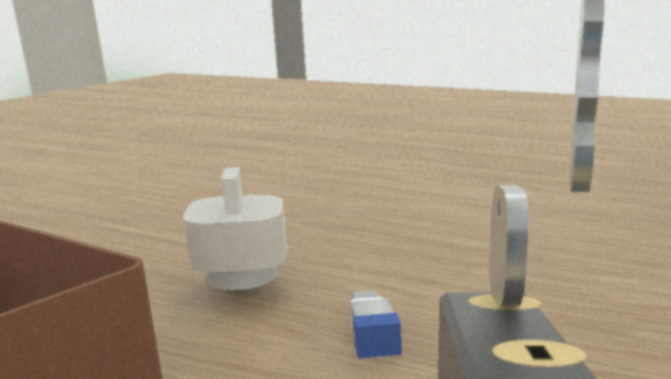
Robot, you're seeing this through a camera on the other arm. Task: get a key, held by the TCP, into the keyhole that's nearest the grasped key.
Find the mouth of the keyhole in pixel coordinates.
(538, 352)
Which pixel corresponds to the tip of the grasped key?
(579, 191)
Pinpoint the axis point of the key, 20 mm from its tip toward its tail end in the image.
(590, 37)
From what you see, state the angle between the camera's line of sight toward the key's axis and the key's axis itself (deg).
88°
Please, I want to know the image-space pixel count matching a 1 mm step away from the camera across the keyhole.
1.9
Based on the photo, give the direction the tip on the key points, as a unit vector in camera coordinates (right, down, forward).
[-0.02, 0.97, 0.22]
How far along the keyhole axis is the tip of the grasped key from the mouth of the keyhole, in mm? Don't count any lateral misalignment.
23 mm
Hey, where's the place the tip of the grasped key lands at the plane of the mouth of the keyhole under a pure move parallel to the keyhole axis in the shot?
(568, 352)
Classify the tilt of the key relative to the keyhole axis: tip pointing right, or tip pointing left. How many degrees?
0°
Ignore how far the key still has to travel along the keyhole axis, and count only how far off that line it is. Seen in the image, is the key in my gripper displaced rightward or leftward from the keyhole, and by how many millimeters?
Rightward, 4 mm
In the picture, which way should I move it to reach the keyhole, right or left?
left
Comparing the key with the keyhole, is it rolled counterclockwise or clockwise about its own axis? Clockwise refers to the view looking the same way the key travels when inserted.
clockwise
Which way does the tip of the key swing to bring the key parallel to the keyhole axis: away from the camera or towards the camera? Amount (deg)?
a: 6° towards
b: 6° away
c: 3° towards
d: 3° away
d
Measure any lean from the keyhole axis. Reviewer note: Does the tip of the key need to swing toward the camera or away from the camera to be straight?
The tip needs to swing 3° away from the camera.
